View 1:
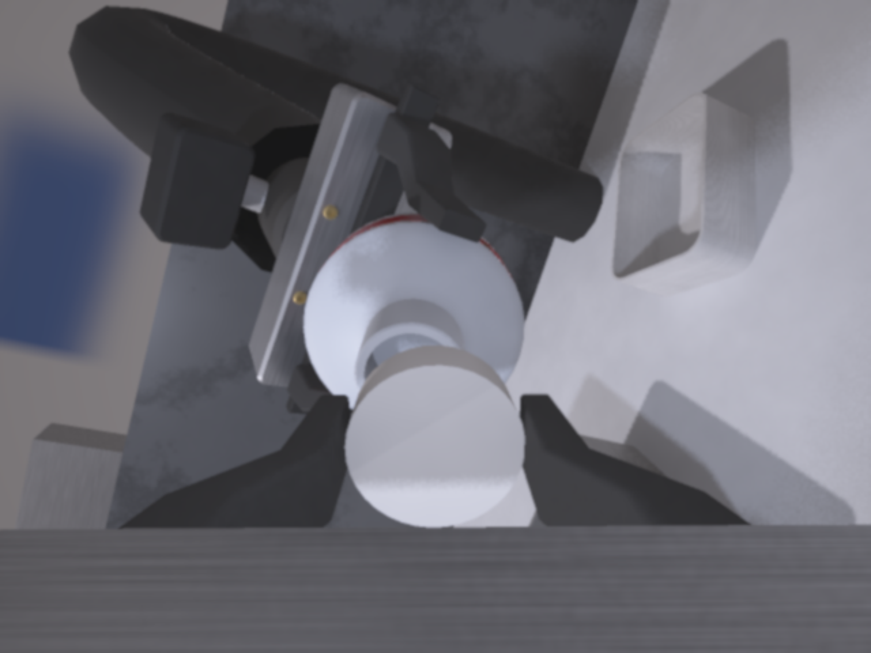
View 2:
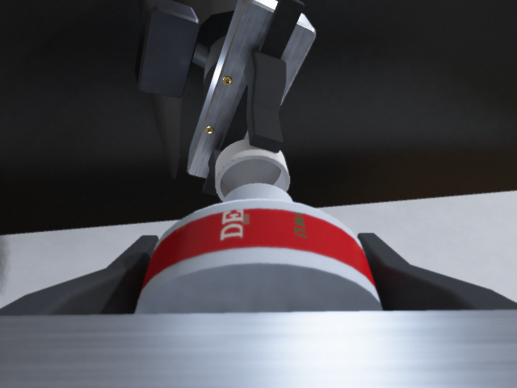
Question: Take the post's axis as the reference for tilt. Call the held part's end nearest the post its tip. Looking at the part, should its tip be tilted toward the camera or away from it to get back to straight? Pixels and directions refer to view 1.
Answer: toward

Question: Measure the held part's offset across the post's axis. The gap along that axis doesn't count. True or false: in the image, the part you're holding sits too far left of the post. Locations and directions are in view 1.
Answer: False

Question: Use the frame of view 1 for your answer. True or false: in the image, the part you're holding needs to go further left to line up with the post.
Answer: True

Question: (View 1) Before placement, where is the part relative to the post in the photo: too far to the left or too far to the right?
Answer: It's too far to the right.
